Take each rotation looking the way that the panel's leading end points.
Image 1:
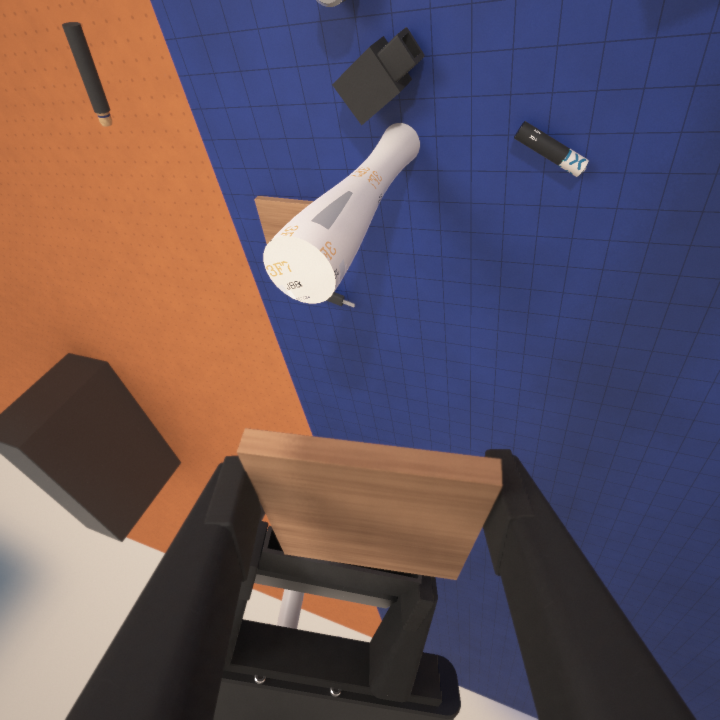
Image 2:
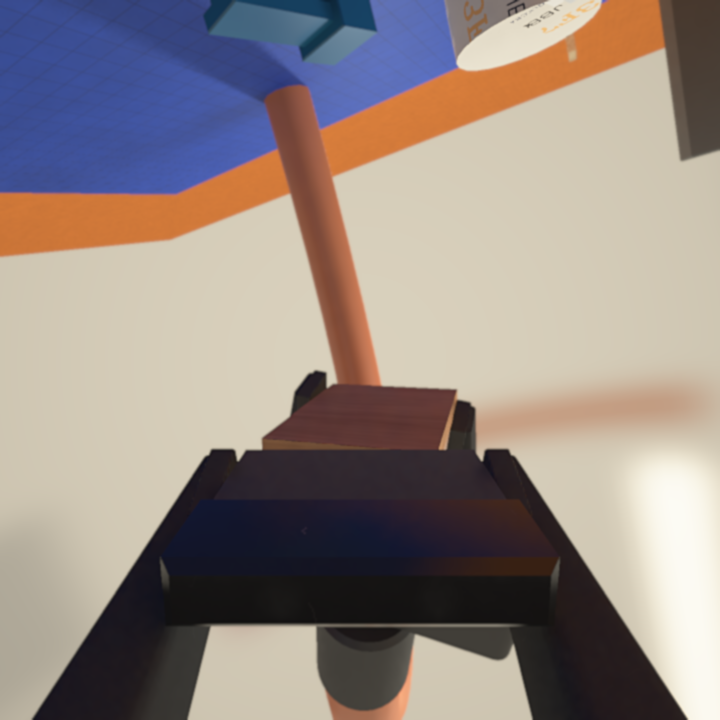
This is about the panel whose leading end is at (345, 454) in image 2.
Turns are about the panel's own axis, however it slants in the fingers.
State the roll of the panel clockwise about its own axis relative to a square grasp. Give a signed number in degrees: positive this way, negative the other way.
+9
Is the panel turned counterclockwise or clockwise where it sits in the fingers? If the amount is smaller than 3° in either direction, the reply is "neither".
clockwise
